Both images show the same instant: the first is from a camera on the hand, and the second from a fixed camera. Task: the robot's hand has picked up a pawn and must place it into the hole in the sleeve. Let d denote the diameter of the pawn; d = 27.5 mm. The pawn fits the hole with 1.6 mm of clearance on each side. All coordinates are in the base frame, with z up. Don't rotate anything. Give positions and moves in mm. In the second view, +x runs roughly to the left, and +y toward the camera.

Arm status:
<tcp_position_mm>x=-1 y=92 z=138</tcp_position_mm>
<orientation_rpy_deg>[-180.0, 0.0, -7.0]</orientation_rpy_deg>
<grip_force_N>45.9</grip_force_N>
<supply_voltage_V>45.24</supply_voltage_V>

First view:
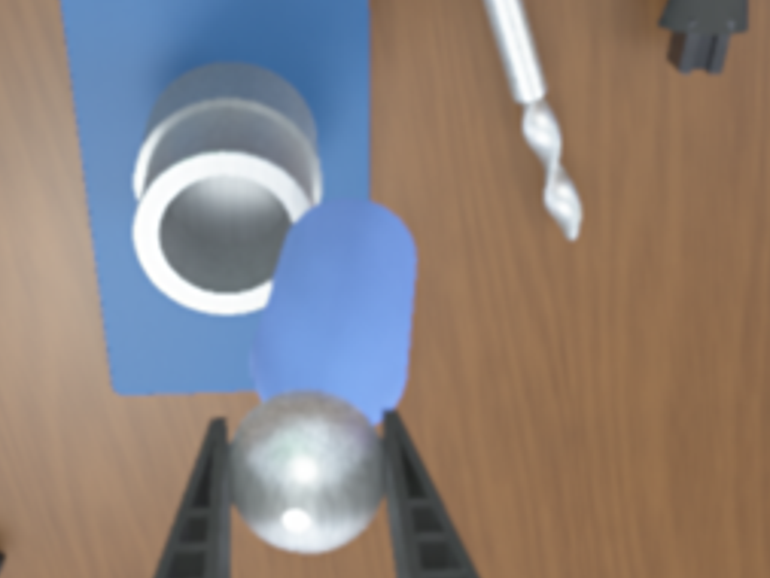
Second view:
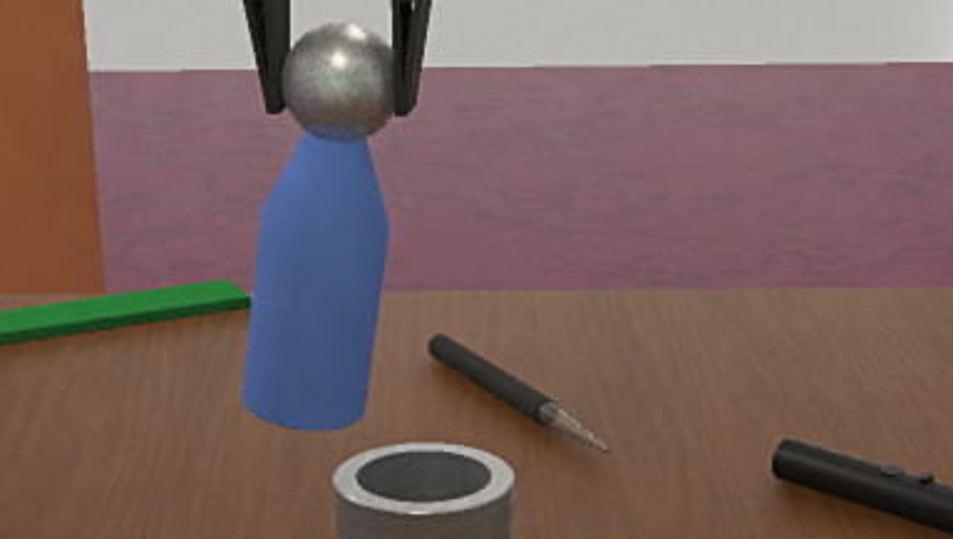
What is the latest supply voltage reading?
45.24 V
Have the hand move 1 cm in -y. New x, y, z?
x=-1 y=82 z=138
